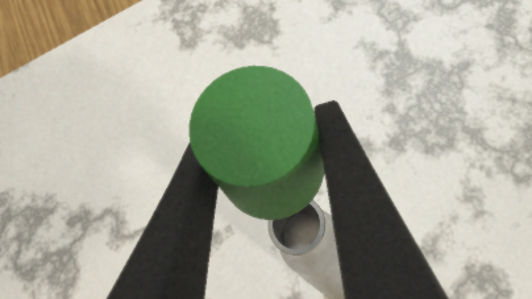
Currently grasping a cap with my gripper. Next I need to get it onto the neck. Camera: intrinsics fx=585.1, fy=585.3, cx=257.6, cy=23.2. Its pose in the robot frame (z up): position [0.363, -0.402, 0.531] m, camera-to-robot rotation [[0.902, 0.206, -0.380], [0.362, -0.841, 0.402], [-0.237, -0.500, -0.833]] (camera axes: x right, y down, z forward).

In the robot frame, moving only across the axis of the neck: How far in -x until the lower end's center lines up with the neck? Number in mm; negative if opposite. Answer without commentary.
4.2
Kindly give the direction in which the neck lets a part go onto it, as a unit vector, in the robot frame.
[0.00, 0.00, -1.00]
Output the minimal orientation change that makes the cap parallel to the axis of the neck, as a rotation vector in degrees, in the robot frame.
[2, -3, 0]
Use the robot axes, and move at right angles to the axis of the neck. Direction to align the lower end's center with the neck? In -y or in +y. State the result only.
-y
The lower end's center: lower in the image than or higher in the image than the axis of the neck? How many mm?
lower, 0.3 mm
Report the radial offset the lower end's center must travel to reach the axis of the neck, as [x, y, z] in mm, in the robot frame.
[-4.2, -1.4, 0.0]
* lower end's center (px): [271, 165]
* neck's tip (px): [296, 224]
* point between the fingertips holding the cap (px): [267, 134]
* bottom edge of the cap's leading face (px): [272, 220]
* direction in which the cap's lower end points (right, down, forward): [0.17, 0.51, 0.84]
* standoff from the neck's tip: 46.6 mm
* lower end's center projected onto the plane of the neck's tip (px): [314, 224]
